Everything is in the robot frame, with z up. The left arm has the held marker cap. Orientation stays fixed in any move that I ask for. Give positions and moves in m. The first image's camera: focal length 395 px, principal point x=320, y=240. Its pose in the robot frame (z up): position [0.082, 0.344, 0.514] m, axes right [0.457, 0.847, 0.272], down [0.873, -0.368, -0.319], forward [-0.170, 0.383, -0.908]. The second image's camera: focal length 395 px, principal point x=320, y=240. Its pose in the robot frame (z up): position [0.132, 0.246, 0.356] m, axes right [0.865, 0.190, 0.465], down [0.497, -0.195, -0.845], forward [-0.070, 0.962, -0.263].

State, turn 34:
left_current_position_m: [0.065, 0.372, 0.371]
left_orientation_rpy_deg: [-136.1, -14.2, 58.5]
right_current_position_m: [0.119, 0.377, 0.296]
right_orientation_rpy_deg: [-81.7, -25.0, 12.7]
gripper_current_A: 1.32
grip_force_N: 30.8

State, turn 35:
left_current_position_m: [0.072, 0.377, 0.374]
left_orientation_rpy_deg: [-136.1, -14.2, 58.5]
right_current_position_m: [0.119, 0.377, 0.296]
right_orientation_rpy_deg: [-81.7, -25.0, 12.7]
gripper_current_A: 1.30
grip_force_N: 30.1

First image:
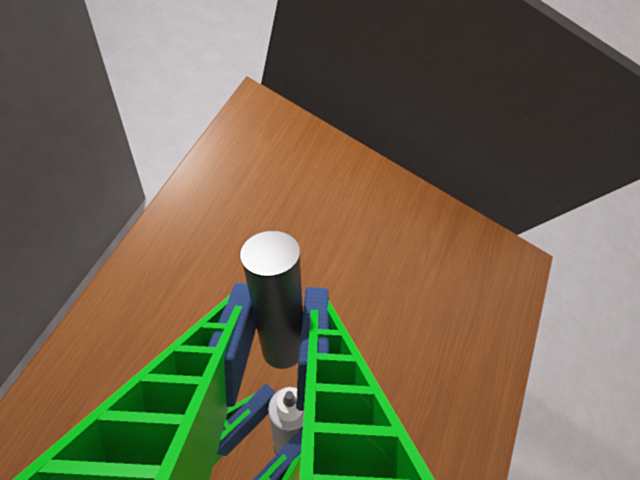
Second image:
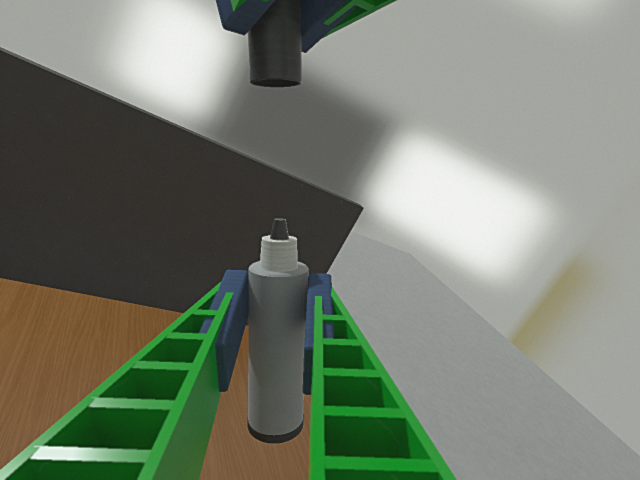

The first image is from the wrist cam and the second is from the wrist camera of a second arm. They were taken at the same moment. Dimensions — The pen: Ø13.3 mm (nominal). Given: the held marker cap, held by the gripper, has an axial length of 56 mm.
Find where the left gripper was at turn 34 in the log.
[0.065, 0.372, 0.371]
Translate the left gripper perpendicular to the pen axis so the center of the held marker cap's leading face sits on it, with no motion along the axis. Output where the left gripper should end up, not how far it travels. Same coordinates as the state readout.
[0.074, 0.378, 0.375]
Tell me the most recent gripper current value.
1.30 A
